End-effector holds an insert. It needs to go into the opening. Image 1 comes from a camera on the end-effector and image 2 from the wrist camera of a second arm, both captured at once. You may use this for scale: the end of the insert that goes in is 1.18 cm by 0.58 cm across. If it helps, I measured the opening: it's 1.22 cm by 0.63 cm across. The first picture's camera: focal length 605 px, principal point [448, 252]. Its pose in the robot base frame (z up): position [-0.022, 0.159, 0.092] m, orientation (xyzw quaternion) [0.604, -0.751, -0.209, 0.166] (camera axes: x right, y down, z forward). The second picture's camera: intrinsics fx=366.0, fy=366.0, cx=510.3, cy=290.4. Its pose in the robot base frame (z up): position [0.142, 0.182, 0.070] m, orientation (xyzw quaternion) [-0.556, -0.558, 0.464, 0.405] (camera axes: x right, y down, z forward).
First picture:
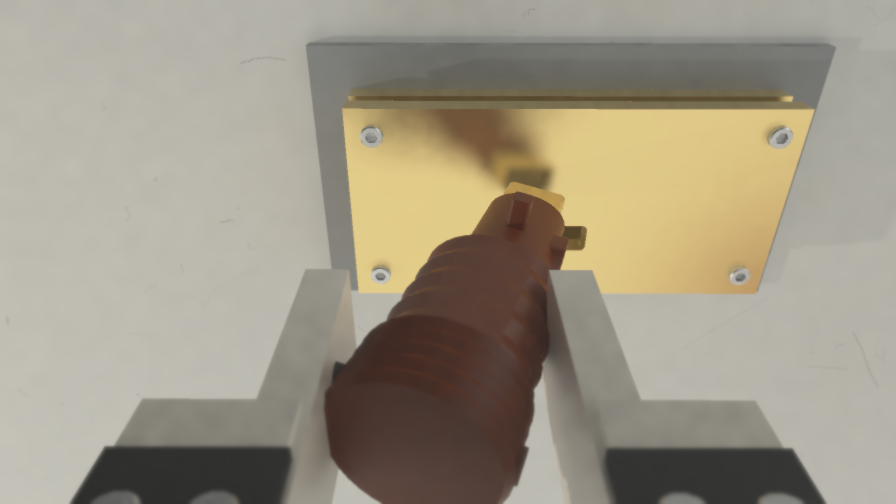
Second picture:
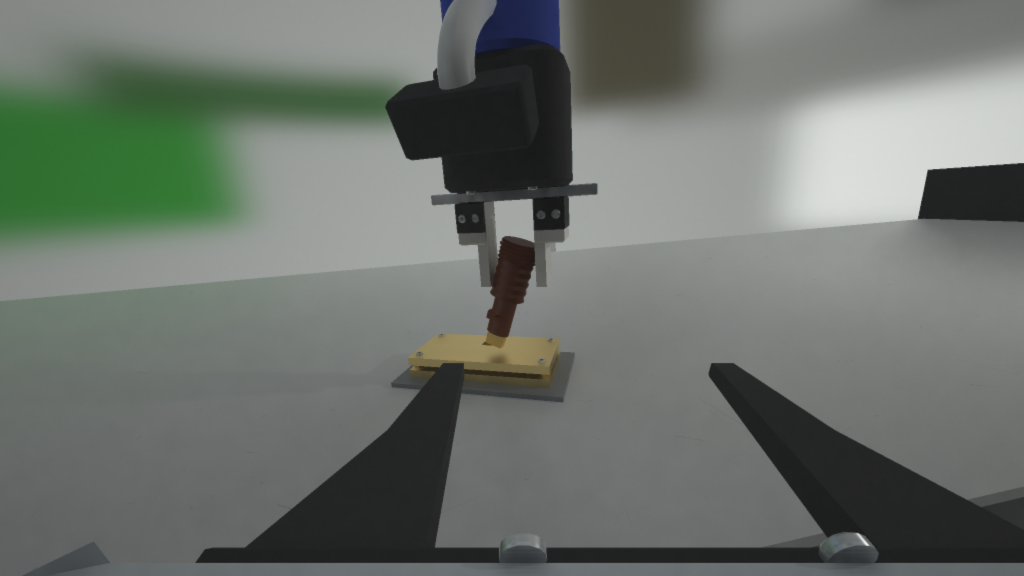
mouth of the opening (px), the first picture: [558, 238]
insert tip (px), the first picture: [535, 200]
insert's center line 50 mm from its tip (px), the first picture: [461, 349]
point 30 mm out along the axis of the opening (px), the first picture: [584, 321]
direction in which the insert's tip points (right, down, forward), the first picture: [0.32, -0.48, 0.82]
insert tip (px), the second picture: [494, 343]
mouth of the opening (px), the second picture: [491, 343]
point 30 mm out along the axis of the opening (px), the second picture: [487, 301]
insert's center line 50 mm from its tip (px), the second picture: [513, 272]
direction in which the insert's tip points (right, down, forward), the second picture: [-0.24, 0.91, 0.33]
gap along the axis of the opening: 5 mm
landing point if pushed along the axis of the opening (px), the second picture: [495, 351]
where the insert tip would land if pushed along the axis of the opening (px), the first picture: [532, 189]

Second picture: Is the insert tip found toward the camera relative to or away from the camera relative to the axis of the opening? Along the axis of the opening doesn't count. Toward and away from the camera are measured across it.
toward

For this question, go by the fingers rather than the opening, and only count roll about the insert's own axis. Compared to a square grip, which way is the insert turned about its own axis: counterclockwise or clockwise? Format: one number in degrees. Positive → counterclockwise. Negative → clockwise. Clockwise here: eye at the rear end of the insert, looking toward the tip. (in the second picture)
-8

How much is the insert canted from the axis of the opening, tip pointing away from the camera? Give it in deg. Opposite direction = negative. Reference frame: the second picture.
7

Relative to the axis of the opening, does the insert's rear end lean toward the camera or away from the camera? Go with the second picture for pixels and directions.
toward

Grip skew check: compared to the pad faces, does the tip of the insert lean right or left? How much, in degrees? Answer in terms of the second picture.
left, 18°

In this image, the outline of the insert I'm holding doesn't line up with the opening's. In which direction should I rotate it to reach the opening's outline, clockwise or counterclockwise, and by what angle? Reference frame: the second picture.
Counterclockwise, 8°.

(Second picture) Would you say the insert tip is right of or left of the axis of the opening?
right

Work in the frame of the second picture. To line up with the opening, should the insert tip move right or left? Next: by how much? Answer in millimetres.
left, 2 mm

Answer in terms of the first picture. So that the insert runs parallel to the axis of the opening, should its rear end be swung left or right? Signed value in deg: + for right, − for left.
17

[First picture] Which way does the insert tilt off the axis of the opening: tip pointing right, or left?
right

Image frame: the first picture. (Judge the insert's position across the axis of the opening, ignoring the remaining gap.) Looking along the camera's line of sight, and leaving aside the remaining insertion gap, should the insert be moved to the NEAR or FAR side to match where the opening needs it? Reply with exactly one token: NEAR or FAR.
FAR

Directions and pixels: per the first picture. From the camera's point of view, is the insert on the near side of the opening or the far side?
The near side.
